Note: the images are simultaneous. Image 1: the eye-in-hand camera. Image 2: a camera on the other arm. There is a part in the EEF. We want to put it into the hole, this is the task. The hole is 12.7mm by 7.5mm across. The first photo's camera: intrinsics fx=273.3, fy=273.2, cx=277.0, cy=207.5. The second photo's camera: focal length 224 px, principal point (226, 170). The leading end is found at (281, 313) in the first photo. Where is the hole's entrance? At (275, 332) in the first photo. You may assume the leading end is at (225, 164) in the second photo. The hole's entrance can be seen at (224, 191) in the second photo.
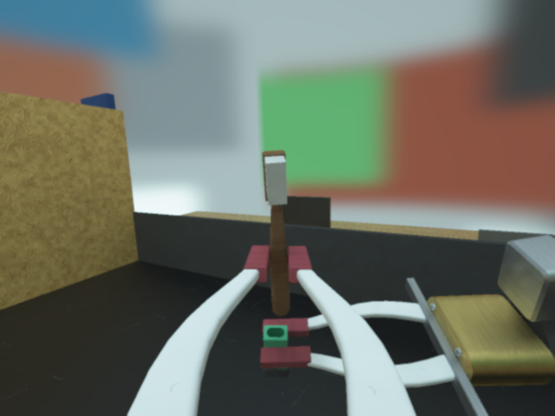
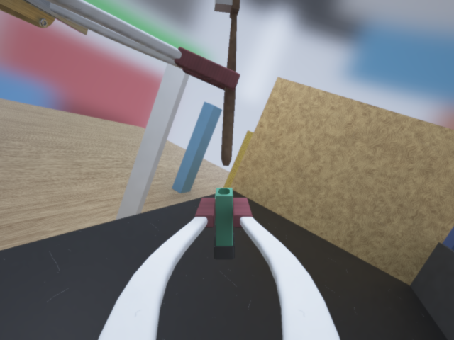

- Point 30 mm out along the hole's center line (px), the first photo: (275, 303)
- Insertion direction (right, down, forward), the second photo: [0.00, 0.97, 0.24]
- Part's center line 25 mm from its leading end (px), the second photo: (228, 124)

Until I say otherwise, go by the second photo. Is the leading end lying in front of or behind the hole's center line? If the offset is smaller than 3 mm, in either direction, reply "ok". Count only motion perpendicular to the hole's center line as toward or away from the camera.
In front

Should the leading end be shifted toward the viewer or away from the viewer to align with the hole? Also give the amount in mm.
4.0 mm away
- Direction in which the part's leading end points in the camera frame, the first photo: [0.04, 0.88, 0.48]

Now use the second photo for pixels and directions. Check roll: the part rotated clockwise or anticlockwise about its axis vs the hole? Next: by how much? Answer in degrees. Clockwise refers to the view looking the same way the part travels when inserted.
7° anticlockwise
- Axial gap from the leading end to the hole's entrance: 19.1 mm
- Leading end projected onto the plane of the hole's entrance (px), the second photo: (225, 193)
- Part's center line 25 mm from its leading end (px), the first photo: (280, 285)
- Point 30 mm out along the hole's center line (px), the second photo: (224, 147)

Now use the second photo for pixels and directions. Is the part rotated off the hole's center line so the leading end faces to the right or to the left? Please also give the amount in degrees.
3° left

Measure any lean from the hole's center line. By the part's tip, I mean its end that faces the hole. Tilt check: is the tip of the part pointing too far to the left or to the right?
left

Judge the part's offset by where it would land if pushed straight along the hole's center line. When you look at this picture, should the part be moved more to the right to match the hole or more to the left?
left

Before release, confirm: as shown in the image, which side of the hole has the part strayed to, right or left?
Right

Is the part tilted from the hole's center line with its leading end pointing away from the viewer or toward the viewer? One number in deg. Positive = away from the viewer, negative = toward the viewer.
-2
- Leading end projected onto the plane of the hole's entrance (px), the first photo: (281, 330)

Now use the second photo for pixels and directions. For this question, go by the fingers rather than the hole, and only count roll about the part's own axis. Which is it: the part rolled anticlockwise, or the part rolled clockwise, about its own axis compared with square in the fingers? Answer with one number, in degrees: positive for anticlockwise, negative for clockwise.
+7
